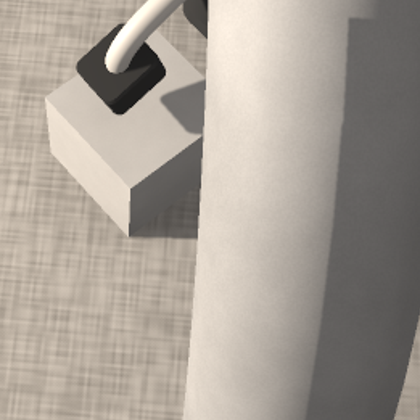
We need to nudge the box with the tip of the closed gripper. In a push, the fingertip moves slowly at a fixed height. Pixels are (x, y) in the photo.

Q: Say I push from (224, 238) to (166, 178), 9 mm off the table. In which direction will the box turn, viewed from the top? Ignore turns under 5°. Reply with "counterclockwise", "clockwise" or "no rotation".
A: no rotation
